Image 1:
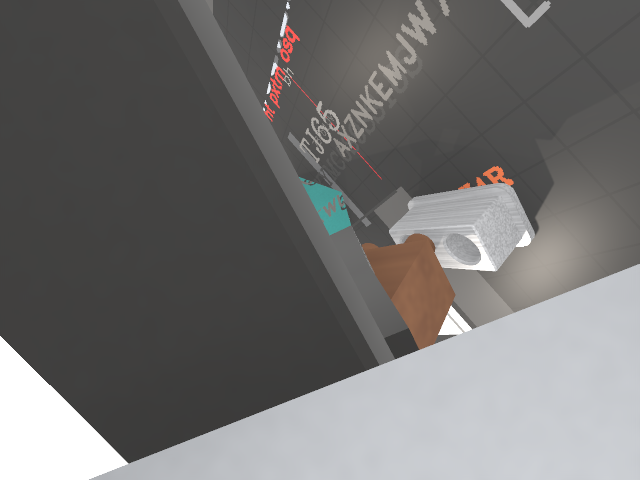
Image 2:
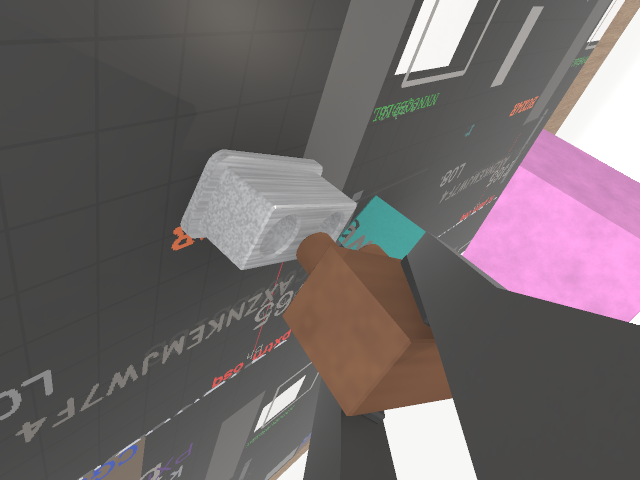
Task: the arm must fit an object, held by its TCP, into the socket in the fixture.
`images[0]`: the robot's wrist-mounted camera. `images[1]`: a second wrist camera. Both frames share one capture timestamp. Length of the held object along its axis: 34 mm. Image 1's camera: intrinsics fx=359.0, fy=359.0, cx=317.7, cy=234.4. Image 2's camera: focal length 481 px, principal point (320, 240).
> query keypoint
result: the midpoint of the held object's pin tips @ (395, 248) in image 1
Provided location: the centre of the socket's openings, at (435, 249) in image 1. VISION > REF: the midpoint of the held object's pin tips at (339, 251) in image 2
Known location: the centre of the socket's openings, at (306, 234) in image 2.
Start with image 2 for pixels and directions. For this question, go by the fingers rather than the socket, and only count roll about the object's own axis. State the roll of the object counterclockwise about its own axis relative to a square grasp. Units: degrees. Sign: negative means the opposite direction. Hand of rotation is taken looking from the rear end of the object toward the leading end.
4
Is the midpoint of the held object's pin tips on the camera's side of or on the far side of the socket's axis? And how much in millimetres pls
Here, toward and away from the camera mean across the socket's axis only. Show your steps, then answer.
Image 2: leading end at (339, 251), socket at (306, 234)
Image 1: leading end at (395, 248), socket at (435, 249)
Let g be the gap along the axis, d the offset away from image 2's camera, and s the offset downward in image 2
s ≈ -1.7 mm
In image 2 it looks 8.0 mm out along the axis: 0.91 g + 0.41 d = 8.0
In image 1 it looks -8.3 mm across the axis (right is positive): -0.83 d - 0.55 s = -8.3
Solving: g = 3.8 mm, d = 11.1 mm
So: 11.1 mm to the far side
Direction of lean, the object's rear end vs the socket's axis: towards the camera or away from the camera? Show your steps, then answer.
If it were straight, the object would be seen about 70° from end-on
It's seen about 54° from end-on
Its rear end leans 70 - 54 = 16° towards the camera, so its leading end points away from the camera
So: towards
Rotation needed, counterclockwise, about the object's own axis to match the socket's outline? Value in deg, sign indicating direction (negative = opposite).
3
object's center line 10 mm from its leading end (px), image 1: (381, 269)
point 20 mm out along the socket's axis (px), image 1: (389, 298)
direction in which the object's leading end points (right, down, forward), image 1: [0.53, -0.55, 0.65]
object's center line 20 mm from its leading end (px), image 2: (395, 317)
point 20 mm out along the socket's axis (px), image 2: (383, 298)
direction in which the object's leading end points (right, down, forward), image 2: [-0.50, -0.61, 0.62]
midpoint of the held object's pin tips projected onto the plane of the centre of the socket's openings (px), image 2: (327, 241)
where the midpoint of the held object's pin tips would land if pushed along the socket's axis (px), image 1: (403, 241)
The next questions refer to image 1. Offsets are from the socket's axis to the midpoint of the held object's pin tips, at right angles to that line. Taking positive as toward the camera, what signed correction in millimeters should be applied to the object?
+7.9 mm
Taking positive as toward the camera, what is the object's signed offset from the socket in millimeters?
-7.9 mm
